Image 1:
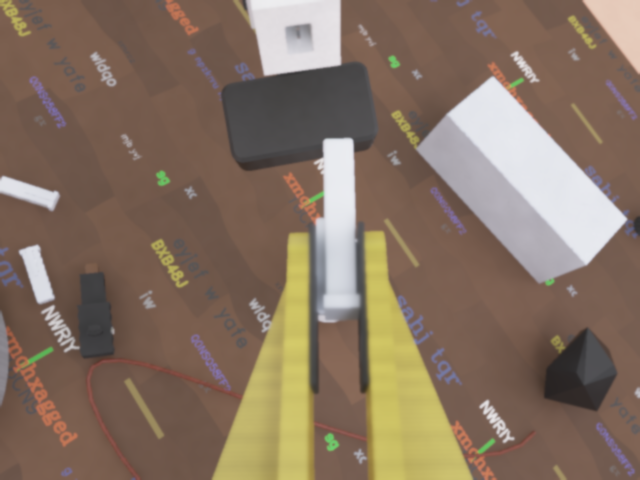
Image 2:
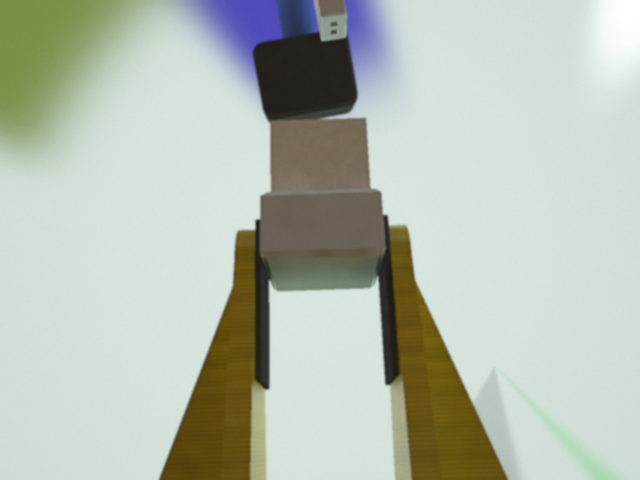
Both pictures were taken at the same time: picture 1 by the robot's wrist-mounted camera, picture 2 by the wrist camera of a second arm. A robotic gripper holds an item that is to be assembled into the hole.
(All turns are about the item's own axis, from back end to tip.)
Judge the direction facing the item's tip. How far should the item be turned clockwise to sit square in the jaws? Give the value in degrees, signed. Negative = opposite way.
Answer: 0.0
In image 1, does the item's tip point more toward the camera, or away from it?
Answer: Away
